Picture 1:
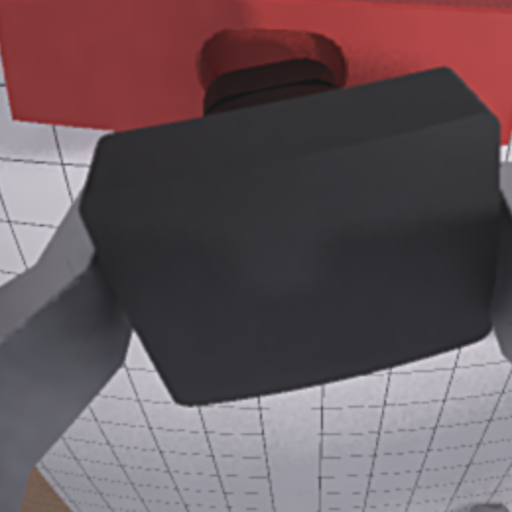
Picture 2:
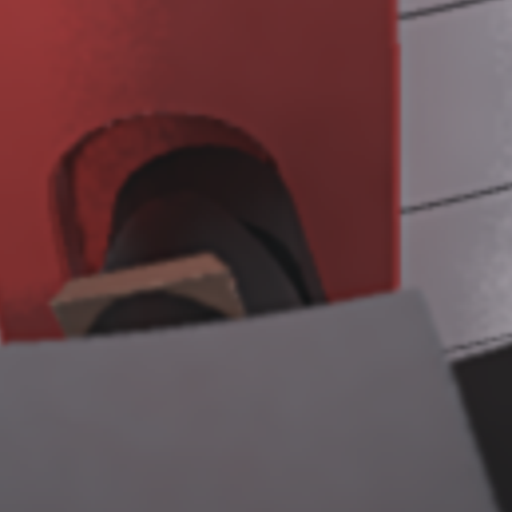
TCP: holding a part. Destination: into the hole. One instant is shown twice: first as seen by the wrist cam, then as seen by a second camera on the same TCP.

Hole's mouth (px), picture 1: (271, 70)
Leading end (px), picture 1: (269, 92)
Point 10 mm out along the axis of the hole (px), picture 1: (269, 91)
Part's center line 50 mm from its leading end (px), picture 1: (302, 234)
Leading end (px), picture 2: (227, 270)
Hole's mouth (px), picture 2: (172, 256)
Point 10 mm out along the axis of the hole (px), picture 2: (176, 332)
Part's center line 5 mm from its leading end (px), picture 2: (227, 303)
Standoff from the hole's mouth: 2 mm
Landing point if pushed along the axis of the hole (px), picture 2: (225, 253)
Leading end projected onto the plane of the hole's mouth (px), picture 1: (269, 87)

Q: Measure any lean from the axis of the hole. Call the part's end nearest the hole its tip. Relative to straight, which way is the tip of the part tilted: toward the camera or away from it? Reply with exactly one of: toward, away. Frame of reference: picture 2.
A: away

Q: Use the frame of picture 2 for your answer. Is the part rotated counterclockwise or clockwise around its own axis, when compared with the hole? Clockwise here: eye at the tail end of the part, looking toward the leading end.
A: Counterclockwise

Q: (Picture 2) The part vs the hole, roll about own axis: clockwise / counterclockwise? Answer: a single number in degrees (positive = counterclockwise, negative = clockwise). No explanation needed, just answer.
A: 11

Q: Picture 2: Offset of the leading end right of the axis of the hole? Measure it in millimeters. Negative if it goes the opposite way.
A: 5

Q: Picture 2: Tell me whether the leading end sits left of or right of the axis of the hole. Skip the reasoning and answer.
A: Right

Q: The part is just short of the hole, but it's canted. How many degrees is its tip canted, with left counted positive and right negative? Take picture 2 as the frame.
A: -3°

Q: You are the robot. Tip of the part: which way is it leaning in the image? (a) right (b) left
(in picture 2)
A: a

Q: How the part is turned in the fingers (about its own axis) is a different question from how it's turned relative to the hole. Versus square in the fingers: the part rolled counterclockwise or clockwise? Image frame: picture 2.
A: Counterclockwise
